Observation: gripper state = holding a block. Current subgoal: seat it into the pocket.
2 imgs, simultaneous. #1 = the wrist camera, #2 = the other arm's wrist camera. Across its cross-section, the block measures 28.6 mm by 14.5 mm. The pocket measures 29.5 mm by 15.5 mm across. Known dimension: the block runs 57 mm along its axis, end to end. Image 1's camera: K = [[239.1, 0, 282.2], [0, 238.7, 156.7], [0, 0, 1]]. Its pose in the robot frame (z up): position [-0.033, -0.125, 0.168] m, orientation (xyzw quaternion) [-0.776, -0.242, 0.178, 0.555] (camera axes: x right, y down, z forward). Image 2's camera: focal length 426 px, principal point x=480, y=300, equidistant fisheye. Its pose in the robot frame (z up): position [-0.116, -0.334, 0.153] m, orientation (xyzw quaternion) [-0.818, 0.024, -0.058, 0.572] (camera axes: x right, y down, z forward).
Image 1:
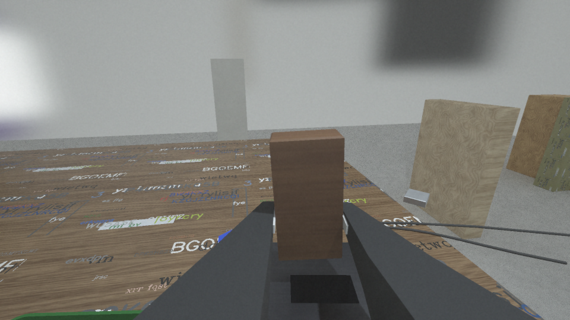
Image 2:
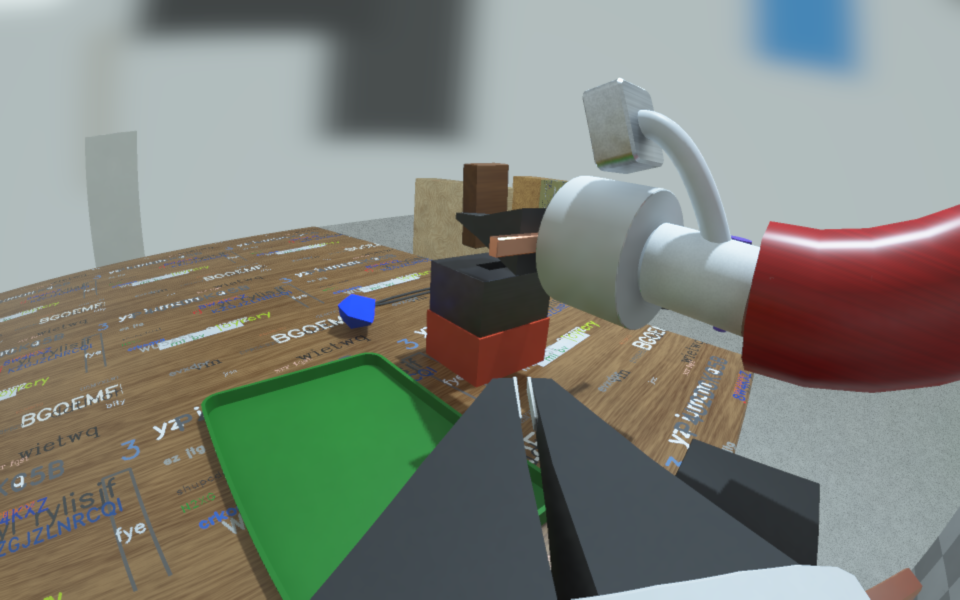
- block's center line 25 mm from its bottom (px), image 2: x=485, y=209
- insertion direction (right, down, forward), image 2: [-0.07, 0.94, 0.34]
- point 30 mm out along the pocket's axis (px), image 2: x=501, y=223
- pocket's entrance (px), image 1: x=322, y=288
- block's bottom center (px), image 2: x=484, y=244
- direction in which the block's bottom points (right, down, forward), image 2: [-0.02, 0.93, 0.37]
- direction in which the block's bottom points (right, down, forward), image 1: [0.06, 0.95, 0.32]
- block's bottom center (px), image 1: x=308, y=249
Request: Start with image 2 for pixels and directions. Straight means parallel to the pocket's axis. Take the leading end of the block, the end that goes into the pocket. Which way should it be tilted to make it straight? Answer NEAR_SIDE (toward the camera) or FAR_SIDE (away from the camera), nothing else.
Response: NEAR_SIDE
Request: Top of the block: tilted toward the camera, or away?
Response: Toward
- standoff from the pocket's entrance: 14 mm
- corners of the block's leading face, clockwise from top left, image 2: x=463, y=245, x=492, y=239, x=504, y=243, x=475, y=248
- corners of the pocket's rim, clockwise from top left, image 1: x=290, y=274, x=350, y=275, x=359, y=303, x=290, y=303
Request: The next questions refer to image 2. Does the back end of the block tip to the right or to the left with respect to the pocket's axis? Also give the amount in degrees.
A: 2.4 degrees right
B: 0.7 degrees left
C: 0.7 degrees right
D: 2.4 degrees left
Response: D
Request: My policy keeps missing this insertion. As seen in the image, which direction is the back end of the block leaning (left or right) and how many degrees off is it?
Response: Left, 2.4 degrees
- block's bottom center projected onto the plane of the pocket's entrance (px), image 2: x=482, y=262
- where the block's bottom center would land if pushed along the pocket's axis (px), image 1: x=308, y=272
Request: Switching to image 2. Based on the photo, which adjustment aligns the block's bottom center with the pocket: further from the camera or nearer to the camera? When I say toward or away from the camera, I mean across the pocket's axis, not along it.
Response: nearer
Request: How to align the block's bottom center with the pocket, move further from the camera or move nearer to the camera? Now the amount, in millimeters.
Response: 3 mm nearer
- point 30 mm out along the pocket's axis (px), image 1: x=325, y=233
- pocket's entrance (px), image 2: x=497, y=265
